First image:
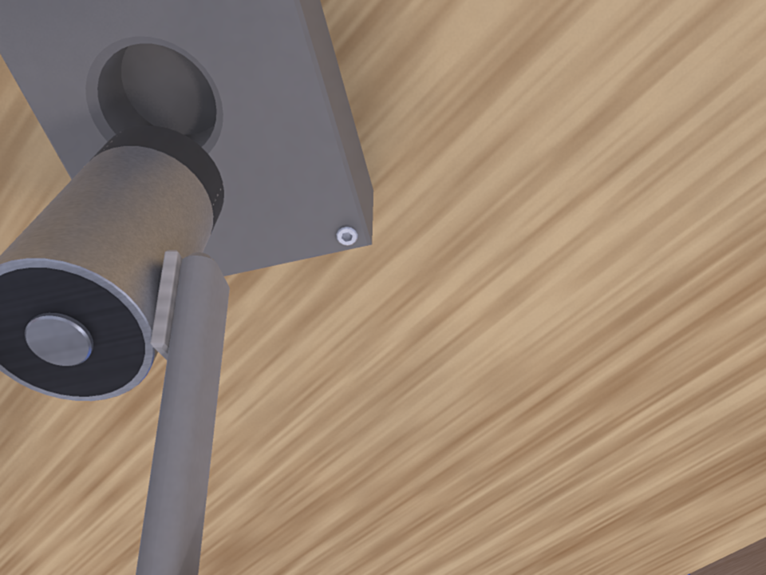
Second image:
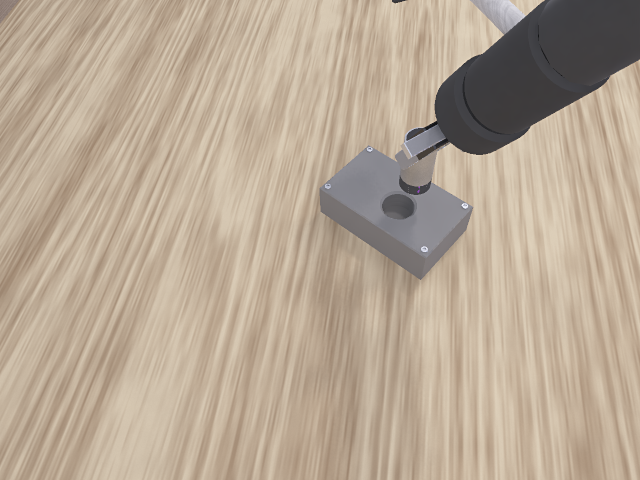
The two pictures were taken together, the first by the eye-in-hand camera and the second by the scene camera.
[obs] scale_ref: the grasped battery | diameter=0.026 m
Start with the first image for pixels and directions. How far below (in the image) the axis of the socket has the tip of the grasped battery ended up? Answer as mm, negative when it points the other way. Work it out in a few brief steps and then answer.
Tip at [161, 185], socket at [155, 106]
Gap along the axis ≈ 29.3 mm
Pushed straight in, it lands at [195, 133]
Its miss has a component of 27.2 px toward the bottom of the picture
Scale that way ≈ 4.09 px/mm
Offset = 27.2 / 4.09 = 6.7 mm
=> 6.7
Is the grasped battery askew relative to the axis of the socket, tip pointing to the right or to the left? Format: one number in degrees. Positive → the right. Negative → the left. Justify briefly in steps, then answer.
Tip at [161, 185]
50 mm back along its center line: [61, 337]
If it were straight, that would be at [61, 337]
The difference has a component of 0.0 px to the left
At about 7.01 px/mm, that's 0.0 / 7.01 = 0.0 mm
Its back end leans asin(0.0 / 50) = 0° that way
=> 0
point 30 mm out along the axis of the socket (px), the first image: [111, 156]
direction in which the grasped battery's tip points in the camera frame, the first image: [0.00, -0.56, 0.83]
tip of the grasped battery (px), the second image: [414, 183]
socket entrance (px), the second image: [398, 205]
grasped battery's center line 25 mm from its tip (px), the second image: [418, 162]
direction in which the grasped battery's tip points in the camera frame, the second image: [0.03, 0.58, 0.82]
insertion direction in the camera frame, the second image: [0.03, 0.58, 0.82]
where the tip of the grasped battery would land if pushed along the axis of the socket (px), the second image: [411, 205]
